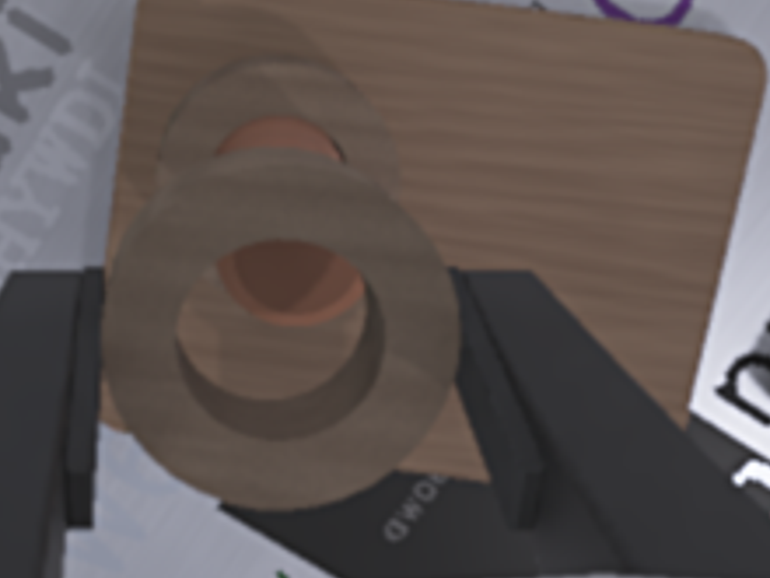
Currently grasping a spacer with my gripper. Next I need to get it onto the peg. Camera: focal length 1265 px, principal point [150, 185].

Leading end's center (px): [269, 308]
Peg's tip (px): [298, 253]
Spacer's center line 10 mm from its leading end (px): [279, 338]
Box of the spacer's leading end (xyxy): [105, 145, 433, 462]
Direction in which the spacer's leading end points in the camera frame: [0.00, -0.18, 0.98]
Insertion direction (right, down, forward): [0.03, -0.22, 0.97]
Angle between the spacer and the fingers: 15.5°
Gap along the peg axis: 11.9 mm
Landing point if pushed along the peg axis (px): [262, 272]
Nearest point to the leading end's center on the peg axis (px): [308, 286]
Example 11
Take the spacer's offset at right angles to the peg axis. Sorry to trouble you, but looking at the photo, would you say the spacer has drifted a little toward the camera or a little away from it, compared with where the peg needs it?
away
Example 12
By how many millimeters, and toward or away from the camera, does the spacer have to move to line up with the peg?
1.2 mm toward the camera.
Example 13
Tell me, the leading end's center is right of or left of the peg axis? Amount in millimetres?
4.2 mm left
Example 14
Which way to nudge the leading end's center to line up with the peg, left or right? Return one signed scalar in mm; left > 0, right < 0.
-4.2
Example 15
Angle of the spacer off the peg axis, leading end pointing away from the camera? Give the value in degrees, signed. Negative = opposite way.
1.8
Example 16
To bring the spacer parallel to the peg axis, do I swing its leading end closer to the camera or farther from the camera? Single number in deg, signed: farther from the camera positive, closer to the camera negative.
-1.8
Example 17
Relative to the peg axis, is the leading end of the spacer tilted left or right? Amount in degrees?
2.3° left
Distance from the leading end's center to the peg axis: 4.3 mm
